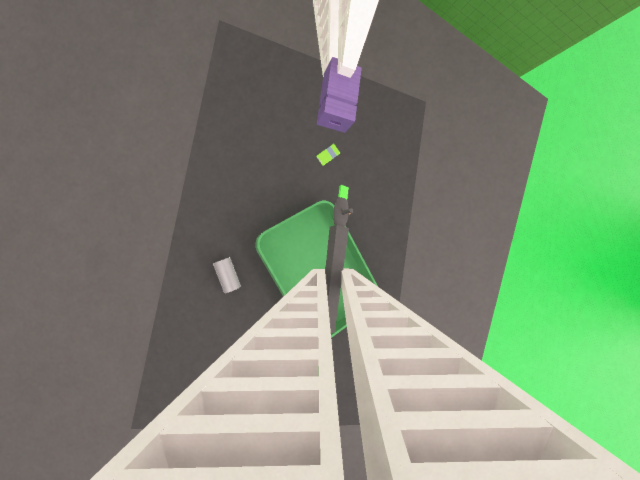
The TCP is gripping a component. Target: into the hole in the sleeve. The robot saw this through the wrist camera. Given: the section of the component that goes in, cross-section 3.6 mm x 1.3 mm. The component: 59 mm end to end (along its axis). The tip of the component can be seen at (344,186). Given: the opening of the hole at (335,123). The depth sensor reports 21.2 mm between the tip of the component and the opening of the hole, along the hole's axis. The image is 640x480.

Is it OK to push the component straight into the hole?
No. Tilt the component's back end 4° farther from the camera, pivoting on its tip. Turn it 13° counterclockwise, as seen from its back end. Shift the component 6.8 mm left and 11.9 mm closer to the camera. Then guide it straight in.
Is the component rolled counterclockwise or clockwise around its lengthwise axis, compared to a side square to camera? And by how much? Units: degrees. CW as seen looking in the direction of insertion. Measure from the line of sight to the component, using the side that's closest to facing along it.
Hard to tell from this view: probably between 64° clockwise and 17° clockwise. I'd look again from closer, or from another side.
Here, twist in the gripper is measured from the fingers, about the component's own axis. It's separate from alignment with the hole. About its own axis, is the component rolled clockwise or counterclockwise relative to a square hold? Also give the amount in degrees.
Unclear from this view: somewhere between 67° clockwise and 20° clockwise. I'd look again from closer, or from another side.
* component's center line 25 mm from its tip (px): (337,244)
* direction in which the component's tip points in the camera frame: [0.13, -0.97, 0.19]
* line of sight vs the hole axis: 61°
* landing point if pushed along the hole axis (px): (349,139)
